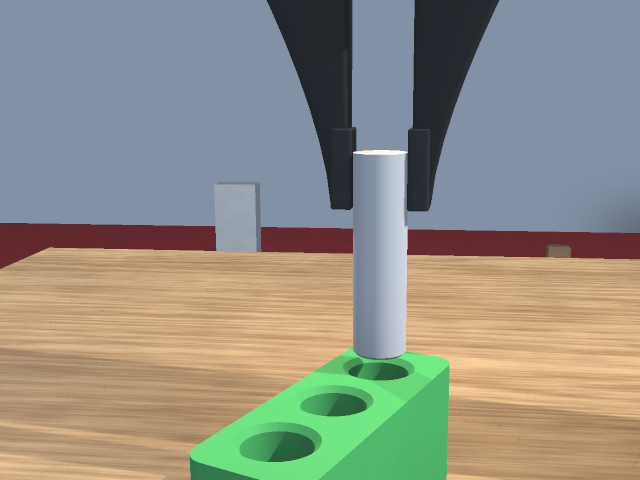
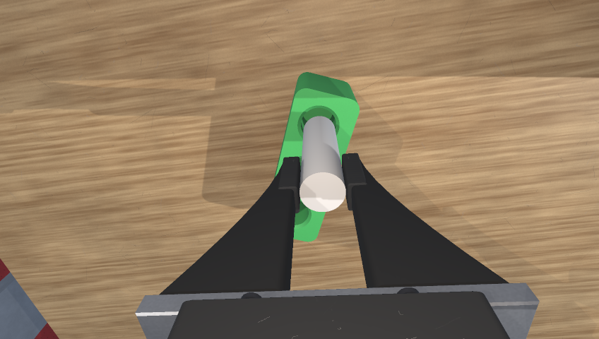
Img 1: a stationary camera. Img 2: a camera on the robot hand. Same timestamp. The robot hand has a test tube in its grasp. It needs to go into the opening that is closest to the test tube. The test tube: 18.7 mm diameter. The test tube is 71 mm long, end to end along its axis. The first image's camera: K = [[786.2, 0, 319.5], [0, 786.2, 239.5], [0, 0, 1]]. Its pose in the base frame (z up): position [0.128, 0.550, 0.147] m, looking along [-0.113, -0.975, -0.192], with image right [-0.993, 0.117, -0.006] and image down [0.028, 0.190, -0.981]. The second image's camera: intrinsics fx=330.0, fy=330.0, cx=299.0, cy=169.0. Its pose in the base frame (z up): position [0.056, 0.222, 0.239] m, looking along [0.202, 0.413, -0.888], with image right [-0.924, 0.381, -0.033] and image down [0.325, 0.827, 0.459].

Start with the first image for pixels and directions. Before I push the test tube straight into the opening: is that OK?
Yes. It's lined up and straight, so slide it straight in.
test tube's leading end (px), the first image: (379, 352)
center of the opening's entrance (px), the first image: (378, 367)
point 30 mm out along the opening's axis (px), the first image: (379, 286)
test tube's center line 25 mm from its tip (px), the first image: (379, 283)
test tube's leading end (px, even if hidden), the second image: (319, 130)
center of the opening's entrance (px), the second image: (318, 125)
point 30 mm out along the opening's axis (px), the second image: (319, 145)
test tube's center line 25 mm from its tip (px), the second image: (320, 147)
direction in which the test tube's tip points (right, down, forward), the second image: [0.03, -0.46, 0.89]
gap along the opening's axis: 6.0 mm
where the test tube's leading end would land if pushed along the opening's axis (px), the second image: (319, 127)
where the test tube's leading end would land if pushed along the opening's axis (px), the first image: (379, 368)
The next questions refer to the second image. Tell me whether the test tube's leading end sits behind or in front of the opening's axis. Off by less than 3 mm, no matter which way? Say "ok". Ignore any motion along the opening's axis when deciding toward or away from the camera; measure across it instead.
ok
